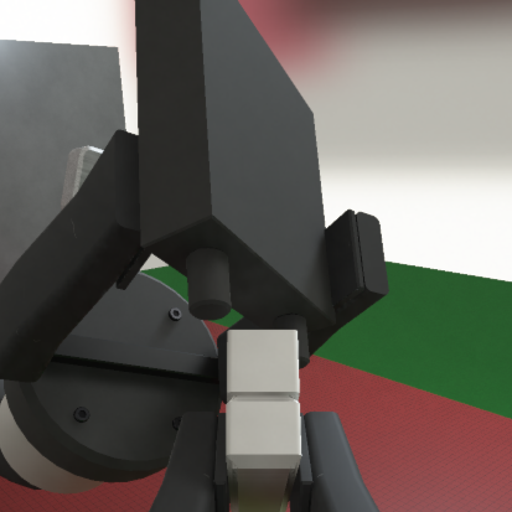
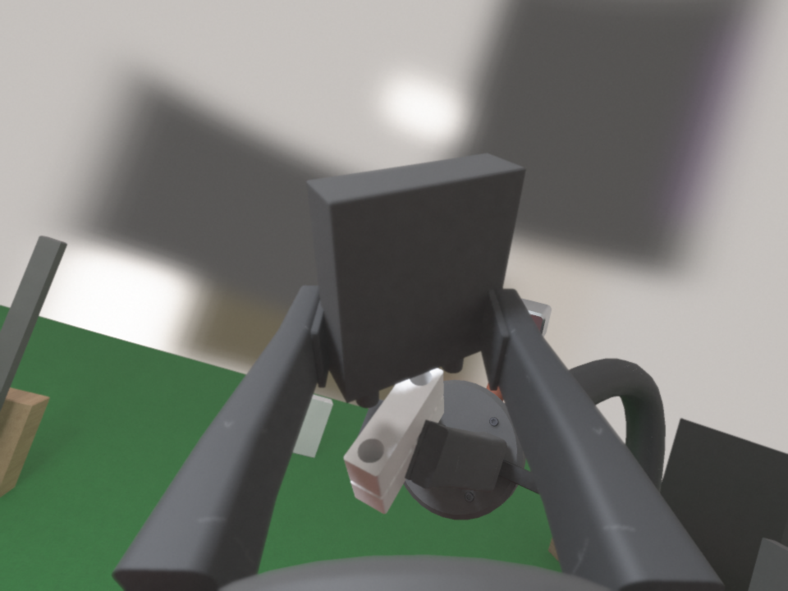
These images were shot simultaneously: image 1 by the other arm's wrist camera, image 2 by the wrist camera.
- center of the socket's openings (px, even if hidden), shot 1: (259, 383)
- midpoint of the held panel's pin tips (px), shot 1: (256, 341)
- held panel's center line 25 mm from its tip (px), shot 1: (248, 239)
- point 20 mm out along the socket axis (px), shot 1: (258, 307)
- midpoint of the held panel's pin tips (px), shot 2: (411, 382)
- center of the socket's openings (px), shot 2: (397, 410)
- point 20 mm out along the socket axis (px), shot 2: (392, 372)
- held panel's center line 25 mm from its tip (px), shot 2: (414, 329)
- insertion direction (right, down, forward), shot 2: [0.09, 0.80, 0.60]
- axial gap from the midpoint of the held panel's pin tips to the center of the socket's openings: 5.6 mm
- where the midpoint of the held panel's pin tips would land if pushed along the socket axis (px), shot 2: (412, 392)
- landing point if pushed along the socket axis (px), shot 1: (256, 365)
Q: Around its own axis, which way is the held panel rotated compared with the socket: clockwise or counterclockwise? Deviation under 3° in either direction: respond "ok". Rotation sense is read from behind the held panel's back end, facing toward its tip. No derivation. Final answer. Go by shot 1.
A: clockwise
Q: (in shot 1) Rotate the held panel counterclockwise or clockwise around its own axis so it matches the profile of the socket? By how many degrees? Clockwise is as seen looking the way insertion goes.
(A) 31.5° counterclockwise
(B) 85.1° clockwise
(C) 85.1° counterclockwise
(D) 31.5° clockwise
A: A
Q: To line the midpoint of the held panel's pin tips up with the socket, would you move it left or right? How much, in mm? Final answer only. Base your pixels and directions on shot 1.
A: right, 0.6 mm
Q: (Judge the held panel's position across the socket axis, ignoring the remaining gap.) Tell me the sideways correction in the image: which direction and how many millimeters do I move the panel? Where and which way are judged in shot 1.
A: Right, 0.6 mm
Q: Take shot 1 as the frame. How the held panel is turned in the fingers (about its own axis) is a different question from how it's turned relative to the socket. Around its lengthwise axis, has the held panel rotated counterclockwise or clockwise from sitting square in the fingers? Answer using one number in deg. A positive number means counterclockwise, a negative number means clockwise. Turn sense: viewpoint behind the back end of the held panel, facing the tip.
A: 28.6
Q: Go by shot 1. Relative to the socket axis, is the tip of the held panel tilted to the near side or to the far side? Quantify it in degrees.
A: far side, 5.1°
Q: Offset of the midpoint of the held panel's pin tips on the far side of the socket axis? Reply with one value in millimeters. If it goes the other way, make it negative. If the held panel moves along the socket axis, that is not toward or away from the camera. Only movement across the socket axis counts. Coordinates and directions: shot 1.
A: -9.4
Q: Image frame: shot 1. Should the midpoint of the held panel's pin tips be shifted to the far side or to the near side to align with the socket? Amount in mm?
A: far side, 9.4 mm
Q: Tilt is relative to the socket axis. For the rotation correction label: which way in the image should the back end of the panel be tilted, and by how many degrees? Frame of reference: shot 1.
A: Right, 3.5°
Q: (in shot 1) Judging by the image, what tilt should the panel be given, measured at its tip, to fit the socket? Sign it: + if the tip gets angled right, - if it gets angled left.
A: -3.5°
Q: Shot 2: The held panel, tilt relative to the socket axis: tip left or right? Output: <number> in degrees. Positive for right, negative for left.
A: -5.8
